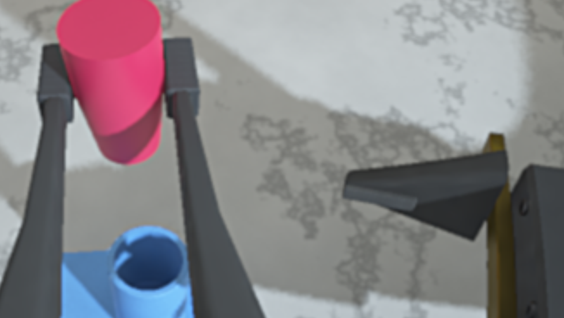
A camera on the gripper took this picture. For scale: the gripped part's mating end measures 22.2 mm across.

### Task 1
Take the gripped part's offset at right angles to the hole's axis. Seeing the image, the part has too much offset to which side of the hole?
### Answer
The left

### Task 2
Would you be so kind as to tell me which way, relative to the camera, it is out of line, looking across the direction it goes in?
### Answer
Away from the camera

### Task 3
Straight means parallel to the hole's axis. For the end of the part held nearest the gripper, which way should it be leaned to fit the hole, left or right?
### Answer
right
